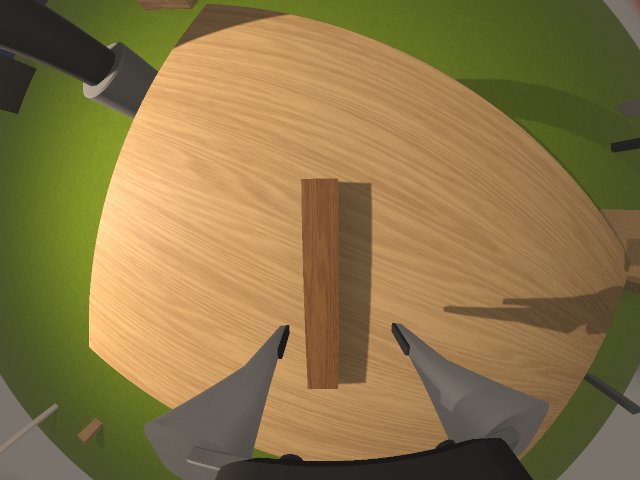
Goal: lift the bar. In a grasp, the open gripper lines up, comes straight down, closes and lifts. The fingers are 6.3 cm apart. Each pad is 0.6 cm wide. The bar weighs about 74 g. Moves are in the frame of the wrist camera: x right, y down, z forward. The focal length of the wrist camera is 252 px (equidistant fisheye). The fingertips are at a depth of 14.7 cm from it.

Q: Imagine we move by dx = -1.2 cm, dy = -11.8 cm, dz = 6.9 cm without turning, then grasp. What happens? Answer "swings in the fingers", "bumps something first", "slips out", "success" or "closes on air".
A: closes on air
